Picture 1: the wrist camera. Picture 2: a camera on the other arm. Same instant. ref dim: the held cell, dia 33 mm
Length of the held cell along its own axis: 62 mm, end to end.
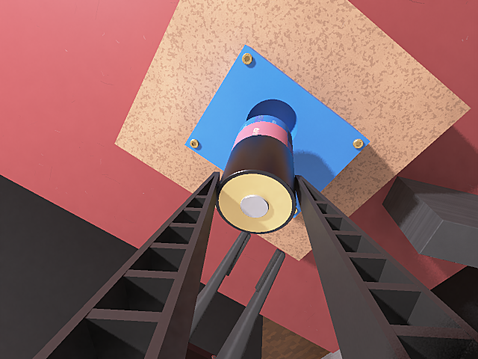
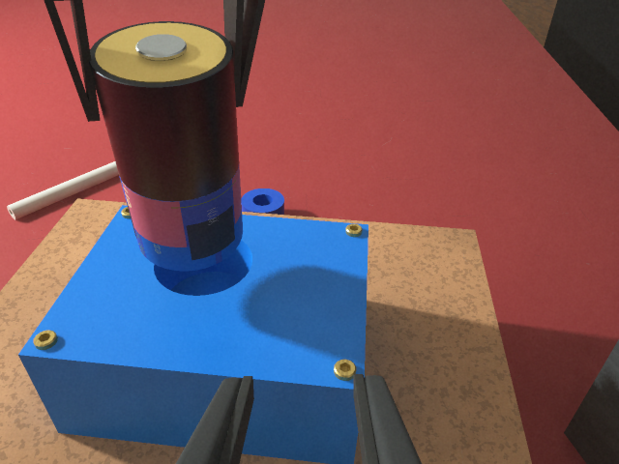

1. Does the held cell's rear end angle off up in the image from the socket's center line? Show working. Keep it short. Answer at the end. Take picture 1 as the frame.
Tip at (264,141)
50 mm back along its center line: (257,189)
If it were straight, that would be at (261,176)
The difference has a component of 13.5 px down in the image
At about 2.07 px/mm, that's 13.5 / 2.07 = 6.5 mm
Its rear end leans asin(6.5 / 50) = 7° that way, so its tip points up in the image
Final answer: no
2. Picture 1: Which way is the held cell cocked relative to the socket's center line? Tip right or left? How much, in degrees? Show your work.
Tip at (264,141)
50 mm back along its center line: (257,189)
If it were straight, that would be at (261,176)
The difference has a component of 3.5 px left
At about 2.32 px/mm, that's 3.5 / 2.32 = 1.5 mm
Its rear end leans asin(1.5 / 50) = 2° that way, so its tip points right
Final answer: right, 2°
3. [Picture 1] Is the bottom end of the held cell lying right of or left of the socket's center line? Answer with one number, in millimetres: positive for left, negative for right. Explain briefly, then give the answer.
Tip at (264,141), socket at (271,126)
Gap along the axis ≈ 17.7 mm
Pushed straight in, it lands at (265,133)
Its miss has a component of 6.1 px left
Scale that way ≈ 1.53 px/mm
Offset = 6.1 / 1.53 = 4.0 mm
Final answer: 4.0
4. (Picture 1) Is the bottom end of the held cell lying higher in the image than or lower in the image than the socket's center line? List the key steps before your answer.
Tip at (264,141), socket at (271,126)
Gap along the axis ≈ 17.7 mm
Pushed straight in, it lands at (265,133)
Its miss has a component of 7.7 px down in the image
Scale that way ≈ 1.5 px/mm
Offset = 7.7 / 1.5 = 5.1 mm
Final answer: lower
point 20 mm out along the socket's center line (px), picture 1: (271,134)
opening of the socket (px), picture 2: (203,261)
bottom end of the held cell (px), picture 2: (190,232)
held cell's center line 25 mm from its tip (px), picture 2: (181,170)
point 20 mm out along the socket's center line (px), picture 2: (197,214)
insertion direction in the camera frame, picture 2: [-0.02, 0.79, 0.61]
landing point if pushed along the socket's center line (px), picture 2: (197,273)
